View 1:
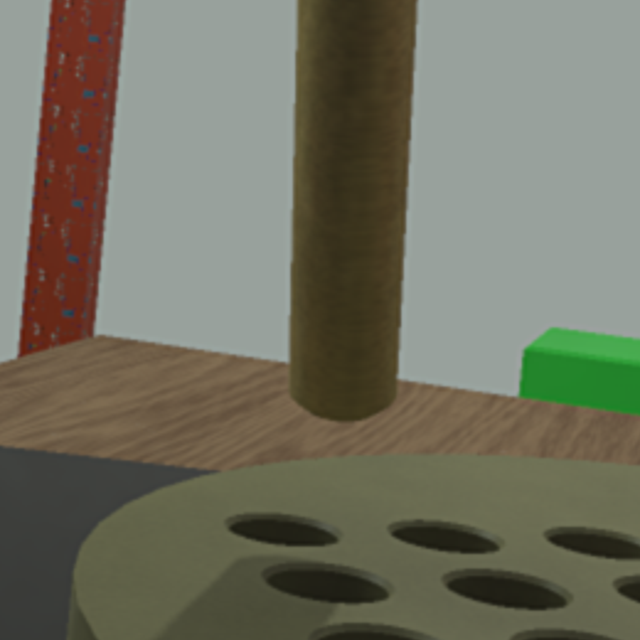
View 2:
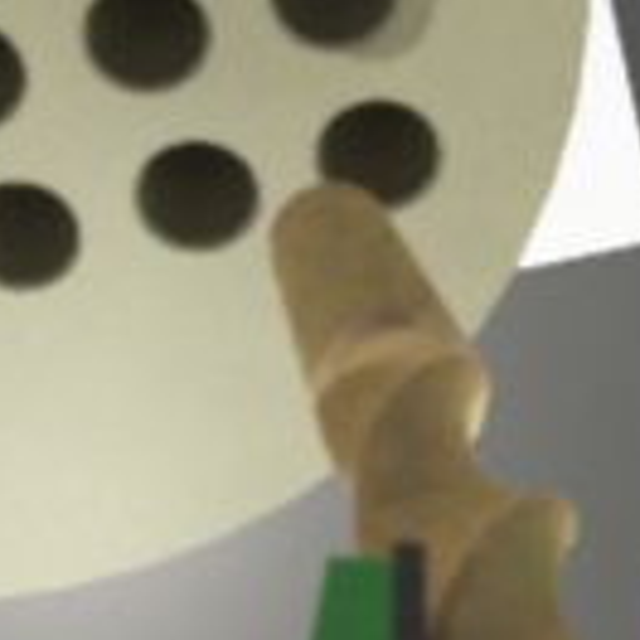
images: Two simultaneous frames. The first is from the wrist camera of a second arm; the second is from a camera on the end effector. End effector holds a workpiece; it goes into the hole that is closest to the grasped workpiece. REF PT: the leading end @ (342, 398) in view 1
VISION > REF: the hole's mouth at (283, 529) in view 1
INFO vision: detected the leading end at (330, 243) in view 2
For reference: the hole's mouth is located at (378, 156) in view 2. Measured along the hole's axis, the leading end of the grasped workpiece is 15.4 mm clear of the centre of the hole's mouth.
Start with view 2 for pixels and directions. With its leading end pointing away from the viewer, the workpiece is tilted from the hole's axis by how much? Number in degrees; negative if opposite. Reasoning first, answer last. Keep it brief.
If it were straight, the workpiece would be seen about 32° from end-on
It's seen about 11° from end-on
Its rear end leans 32 - 11 = 21° toward the viewer, so its leading end points away from the viewer
Final answer: 21
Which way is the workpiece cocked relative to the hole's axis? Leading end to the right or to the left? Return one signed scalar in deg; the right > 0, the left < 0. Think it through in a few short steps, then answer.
Leading end at (330, 243)
50 mm back along its center line: (386, 366)
If it were straight, that would be at (340, 594)
The difference has a component of 57.2 px to the right
At about 13.28 px/mm, that's 57.2 / 13.28 = 4.3 mm
Its rear end leans asin(4.3 / 50) = 5° that way, so its leading end points to the left
Final answer: -5
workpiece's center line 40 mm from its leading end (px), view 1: (354, 68)
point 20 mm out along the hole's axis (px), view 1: (301, 355)
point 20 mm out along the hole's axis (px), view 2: (385, 261)
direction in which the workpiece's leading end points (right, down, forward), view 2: [-0.06, -0.02, 1.00]
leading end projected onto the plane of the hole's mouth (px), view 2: (328, 163)
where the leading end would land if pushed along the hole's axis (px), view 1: (328, 532)
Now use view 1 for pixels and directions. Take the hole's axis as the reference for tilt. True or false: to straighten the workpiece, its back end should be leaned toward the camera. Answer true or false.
false
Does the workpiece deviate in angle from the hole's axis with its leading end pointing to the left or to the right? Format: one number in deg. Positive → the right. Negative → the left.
3
